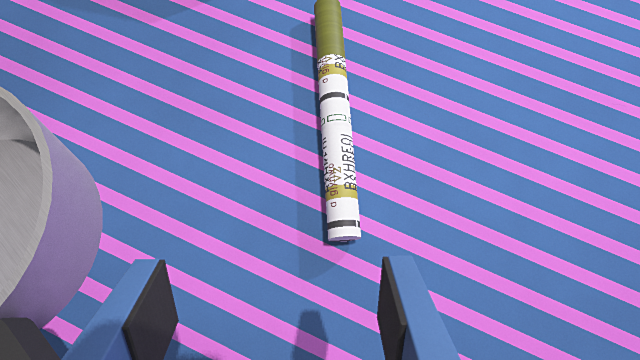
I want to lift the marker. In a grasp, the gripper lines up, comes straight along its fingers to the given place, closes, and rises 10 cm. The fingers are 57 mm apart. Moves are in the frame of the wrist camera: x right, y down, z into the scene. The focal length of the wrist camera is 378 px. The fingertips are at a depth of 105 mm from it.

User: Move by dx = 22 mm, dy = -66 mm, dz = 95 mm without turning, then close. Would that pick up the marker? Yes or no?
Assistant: Yes
